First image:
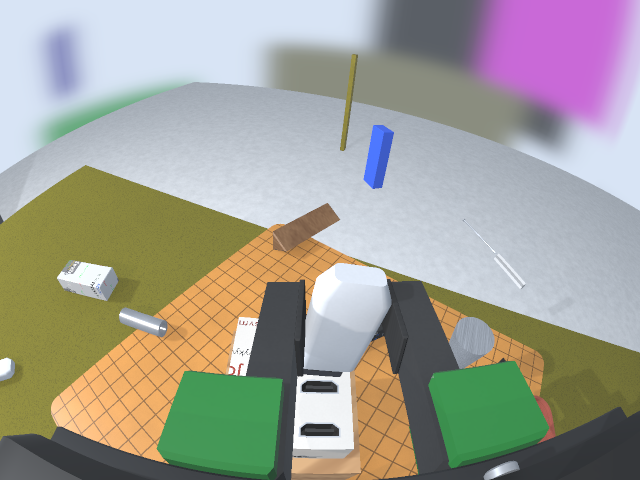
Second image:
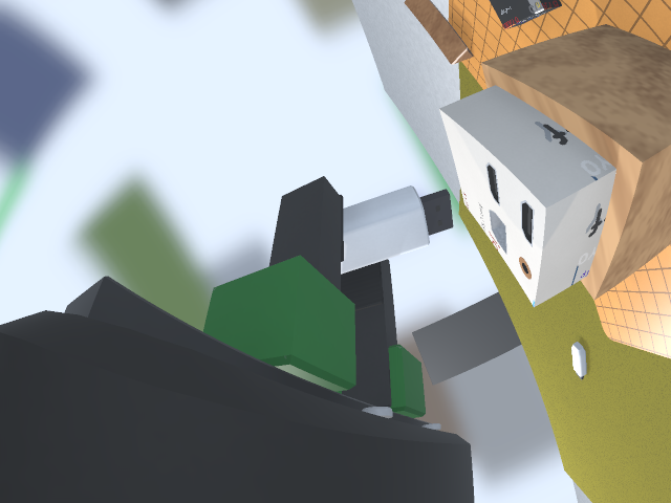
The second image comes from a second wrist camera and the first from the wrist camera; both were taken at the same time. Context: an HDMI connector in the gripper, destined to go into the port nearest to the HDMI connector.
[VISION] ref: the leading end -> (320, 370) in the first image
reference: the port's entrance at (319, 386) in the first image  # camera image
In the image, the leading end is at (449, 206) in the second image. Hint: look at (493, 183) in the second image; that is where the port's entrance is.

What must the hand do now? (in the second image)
Swing the HDMI connector's rear end 7.1° toward the bottom of the picture and 2.2° away from the viewer, pivoting on its leading end. Move the HDMI connector 0.0006 m toward the top of the picture and 0.0006 m toward the viewer. Then push it straight in.
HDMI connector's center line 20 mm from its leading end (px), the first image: (333, 341)
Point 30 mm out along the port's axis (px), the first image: (327, 353)
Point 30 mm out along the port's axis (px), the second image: (408, 224)
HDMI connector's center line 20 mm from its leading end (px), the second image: (387, 227)
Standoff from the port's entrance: 0.0161 m
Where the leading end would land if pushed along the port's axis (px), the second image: (493, 185)
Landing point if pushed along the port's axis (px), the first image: (317, 386)
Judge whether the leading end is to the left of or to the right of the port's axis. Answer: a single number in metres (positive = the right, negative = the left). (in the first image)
-0.0009
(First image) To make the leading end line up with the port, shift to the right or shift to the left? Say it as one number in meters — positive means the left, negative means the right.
-0.0009
